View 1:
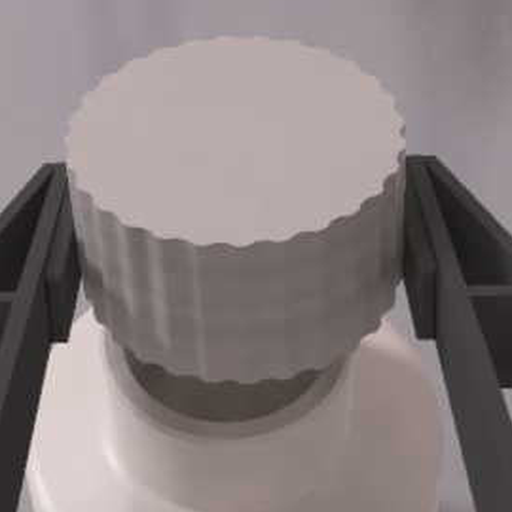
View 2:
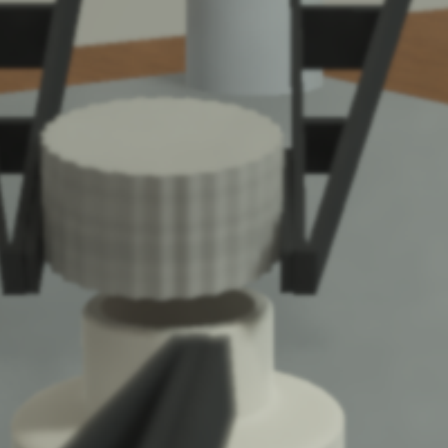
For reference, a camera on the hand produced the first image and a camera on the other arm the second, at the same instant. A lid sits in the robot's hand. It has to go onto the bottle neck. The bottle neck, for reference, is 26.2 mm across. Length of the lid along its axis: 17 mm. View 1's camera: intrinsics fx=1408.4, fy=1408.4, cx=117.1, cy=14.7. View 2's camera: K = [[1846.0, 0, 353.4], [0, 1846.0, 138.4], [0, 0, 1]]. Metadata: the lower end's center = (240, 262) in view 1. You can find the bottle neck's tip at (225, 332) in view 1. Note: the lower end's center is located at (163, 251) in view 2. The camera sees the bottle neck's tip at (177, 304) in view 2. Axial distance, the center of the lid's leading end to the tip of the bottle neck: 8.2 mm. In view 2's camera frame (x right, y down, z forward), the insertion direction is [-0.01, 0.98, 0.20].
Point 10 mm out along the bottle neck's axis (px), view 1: (222, 269)
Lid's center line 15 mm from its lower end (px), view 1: (233, 145)
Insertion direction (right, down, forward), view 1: [0.08, 0.76, 0.64]
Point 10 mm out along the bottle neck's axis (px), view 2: (177, 234)
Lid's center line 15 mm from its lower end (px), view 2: (162, 146)
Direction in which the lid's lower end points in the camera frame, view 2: [-0.03, 0.94, 0.33]
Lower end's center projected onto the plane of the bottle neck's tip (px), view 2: (163, 309)
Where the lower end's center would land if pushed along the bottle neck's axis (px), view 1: (242, 313)
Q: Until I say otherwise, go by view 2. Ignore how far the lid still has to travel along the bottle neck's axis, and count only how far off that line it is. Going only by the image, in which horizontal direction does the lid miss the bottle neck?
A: Leftward
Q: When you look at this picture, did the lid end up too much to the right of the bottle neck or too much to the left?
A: left
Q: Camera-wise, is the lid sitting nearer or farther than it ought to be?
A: nearer
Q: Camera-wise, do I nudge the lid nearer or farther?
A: farther
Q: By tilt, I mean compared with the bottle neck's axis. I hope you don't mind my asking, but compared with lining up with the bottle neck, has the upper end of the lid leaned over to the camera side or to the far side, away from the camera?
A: Camera side
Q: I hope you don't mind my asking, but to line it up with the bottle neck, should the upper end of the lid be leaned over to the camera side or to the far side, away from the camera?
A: Far side
